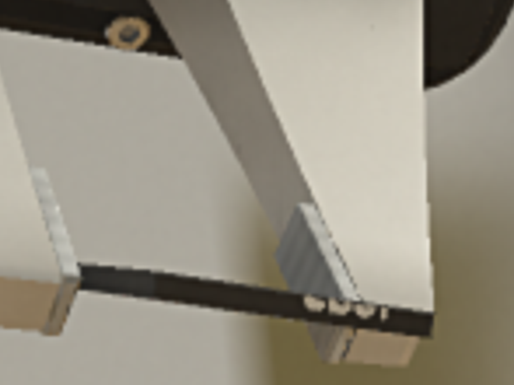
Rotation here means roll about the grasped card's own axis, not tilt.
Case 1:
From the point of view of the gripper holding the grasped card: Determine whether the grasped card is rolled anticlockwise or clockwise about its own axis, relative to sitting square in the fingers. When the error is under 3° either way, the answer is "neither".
neither

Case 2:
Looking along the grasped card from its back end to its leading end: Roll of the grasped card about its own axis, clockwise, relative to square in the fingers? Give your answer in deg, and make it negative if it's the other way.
-2
